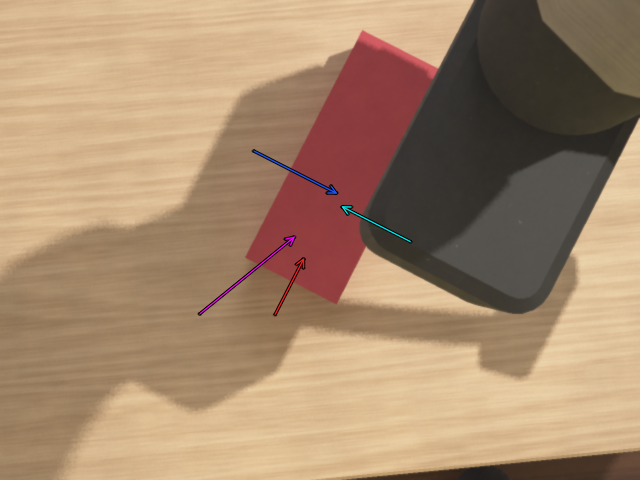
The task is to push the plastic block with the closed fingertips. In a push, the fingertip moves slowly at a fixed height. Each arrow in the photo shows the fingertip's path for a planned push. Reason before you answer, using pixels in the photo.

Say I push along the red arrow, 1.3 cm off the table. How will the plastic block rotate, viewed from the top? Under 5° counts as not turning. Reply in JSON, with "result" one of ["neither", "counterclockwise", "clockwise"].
Center of mass: [348, 169]
Path: [275, 314] to [303, 259]
The line of the push goes through the center of mass.
That leaves almost no lever to turn it.
Answer: {"result": "neither"}
